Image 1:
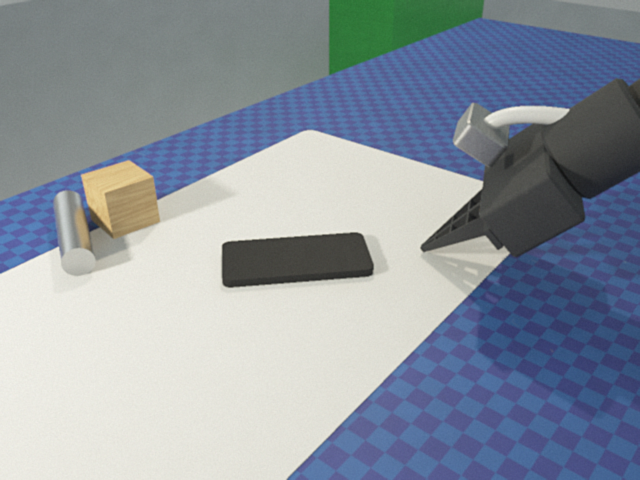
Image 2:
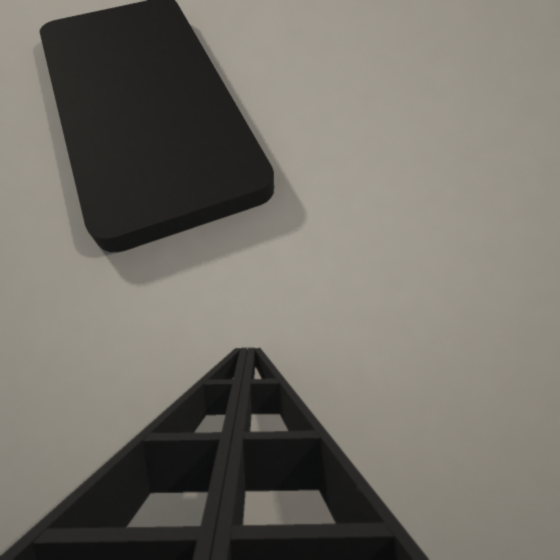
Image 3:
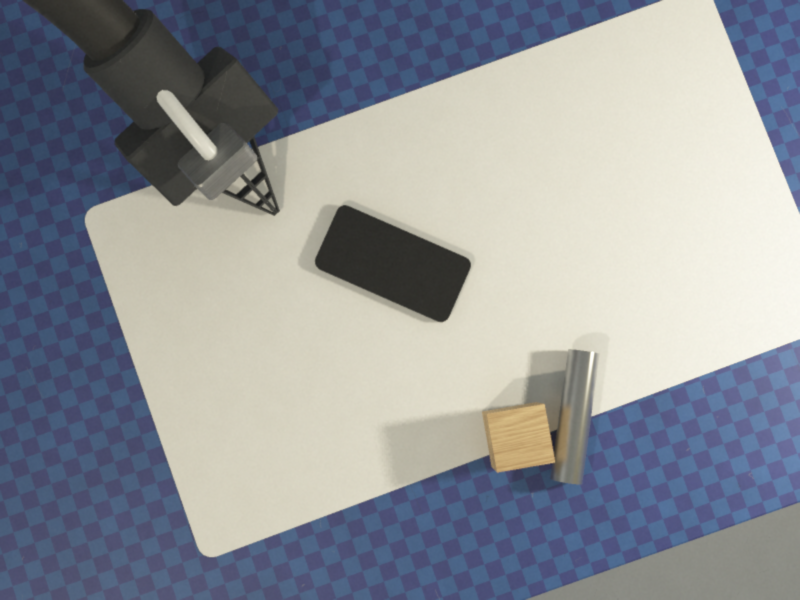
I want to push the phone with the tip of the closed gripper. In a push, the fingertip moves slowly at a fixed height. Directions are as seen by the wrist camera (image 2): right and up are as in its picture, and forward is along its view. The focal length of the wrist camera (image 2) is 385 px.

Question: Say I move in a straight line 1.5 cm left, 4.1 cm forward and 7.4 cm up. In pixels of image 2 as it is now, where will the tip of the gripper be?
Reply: [218, 144]

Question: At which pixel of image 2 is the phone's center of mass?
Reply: [143, 99]

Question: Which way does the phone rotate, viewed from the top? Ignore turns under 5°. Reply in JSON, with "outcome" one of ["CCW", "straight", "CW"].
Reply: {"outcome": "CCW"}

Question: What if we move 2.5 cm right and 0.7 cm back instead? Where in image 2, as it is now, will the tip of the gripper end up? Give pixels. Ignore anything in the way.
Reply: [342, 361]
